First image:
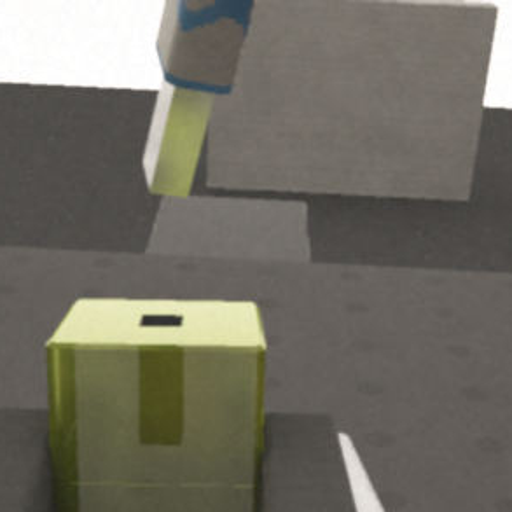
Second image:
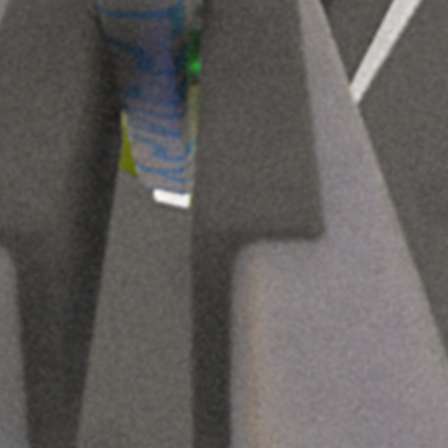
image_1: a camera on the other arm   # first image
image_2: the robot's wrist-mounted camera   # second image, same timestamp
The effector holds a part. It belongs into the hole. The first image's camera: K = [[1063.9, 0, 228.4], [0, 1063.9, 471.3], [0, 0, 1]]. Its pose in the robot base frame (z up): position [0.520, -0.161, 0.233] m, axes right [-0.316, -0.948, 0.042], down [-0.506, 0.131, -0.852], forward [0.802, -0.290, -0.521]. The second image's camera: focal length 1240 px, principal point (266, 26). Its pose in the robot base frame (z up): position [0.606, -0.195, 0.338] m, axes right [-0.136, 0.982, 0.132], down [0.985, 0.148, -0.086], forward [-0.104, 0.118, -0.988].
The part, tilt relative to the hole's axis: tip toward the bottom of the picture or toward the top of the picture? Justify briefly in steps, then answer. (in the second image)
Tip at (177, 182)
30 mm back along its center line: (165, 87)
If it were straight, that would be at (173, 265)
The difference has a component of 168.2 px toward the top of the picture
At about 11.8 px/mm, that's 168.2 / 11.8 = 14.3 mm
Its back end leans asin(14.3 / 30) = 28° that way, so its tip points toward the bottom of the picture
=> down
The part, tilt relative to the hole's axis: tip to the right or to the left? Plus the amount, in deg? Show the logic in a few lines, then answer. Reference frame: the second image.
Tip at (177, 182)
30 mm back along its center line: (165, 87)
If it were straight, that would be at (173, 265)
The difference has a component of 7.4 px to the left
At about 12.11 px/mm, that's 7.4 / 12.11 = 0.6 mm
Its back end leans asin(0.6 / 30) = 1° that way, so its tip points to the right
=> right, 1°
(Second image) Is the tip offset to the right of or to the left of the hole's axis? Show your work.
Tip at (177, 182), hole at (199, 118)
Gap along the axis ≈ 11.3 mm
Pushed straight in, it lands at (178, 160)
Its miss has a component of 21.7 px to the left
Scale that way ≈ 8.71 px/mm
Offset = 21.7 / 8.71 = 2.5 mm
=> left
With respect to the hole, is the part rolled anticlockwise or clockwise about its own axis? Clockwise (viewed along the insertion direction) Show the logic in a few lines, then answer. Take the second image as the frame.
Across its tip, its midline runs from (161, 178) to (193, 185)
Matched to the hole, that would run from (163, 175) to (191, 189)
So it's rolled about 14° anticlockwise
=> anticlockwise
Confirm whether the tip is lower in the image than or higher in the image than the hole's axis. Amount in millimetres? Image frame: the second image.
lower, 4.8 mm
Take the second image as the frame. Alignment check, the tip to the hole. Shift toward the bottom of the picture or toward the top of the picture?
up
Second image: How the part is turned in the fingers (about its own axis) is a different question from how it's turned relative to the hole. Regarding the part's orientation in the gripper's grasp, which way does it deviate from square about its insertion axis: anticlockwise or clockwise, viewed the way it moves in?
Clockwise
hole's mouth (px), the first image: (161, 320)
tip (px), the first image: (164, 180)
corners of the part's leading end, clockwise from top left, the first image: (142, 163), (179, 168), (187, 198), (149, 193)
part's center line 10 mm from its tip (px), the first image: (190, 74)
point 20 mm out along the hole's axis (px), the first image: (160, 75)
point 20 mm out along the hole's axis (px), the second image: (201, 154)
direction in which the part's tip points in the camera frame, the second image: [-0.03, 0.38, 0.92]
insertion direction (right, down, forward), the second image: [-0.06, -0.10, 0.99]
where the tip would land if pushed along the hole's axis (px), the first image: (164, 308)
